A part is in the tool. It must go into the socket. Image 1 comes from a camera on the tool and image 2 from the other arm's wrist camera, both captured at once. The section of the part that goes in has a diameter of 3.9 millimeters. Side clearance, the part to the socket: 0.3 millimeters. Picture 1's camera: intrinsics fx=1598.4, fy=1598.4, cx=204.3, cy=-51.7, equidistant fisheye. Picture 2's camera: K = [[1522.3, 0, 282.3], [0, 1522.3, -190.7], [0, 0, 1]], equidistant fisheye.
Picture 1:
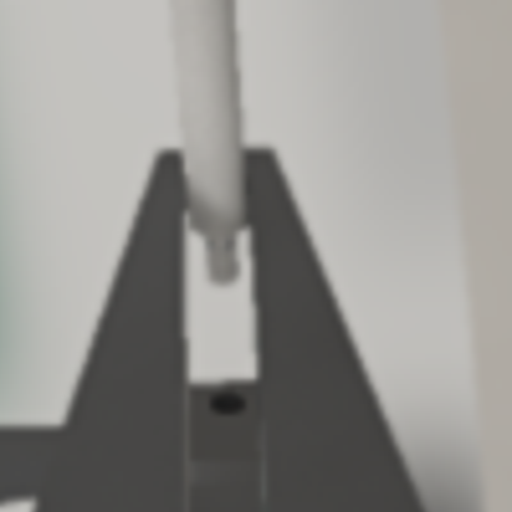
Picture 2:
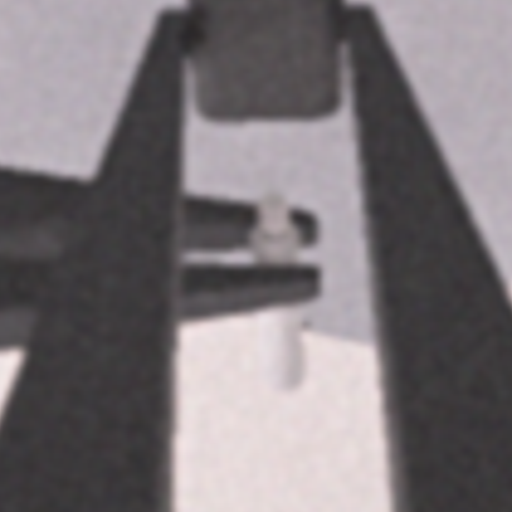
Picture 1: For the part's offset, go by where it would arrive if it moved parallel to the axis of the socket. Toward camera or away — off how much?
2.8 mm toward the camera.
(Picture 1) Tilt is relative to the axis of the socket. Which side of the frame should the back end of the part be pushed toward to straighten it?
Right
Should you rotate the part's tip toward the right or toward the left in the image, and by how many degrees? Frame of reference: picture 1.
Toward the left, 2°
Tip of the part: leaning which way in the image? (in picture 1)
Right
